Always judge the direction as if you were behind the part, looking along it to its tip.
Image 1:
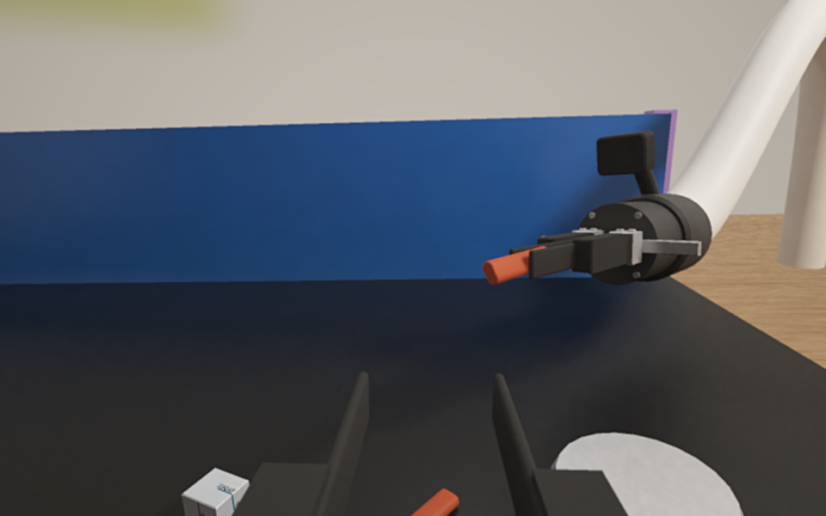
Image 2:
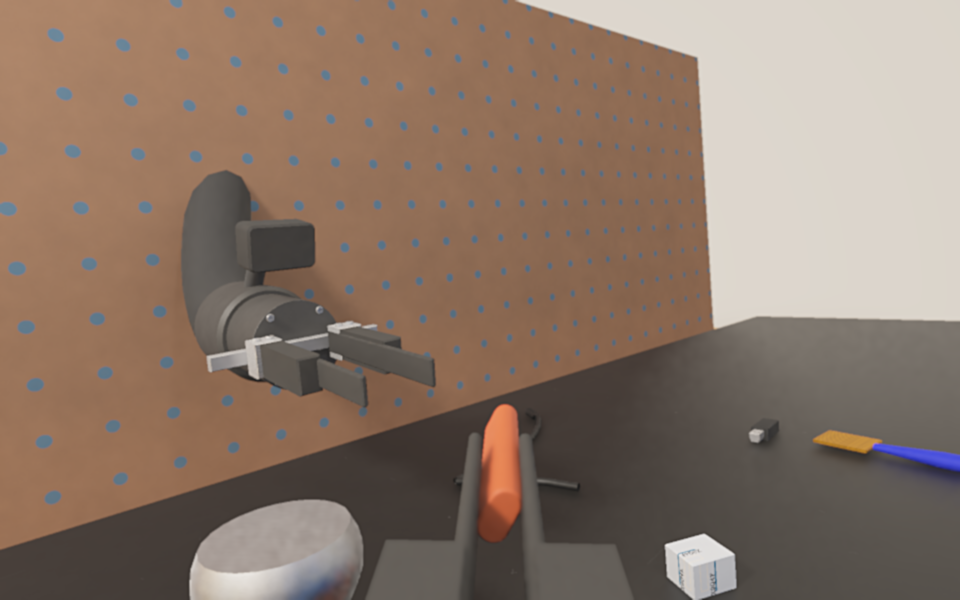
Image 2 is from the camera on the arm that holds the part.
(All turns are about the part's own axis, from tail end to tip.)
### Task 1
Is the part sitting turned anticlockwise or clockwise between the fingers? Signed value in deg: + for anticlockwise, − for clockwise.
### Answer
-27
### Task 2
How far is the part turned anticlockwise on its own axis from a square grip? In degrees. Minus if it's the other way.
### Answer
-27
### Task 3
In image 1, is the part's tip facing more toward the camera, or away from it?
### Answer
toward
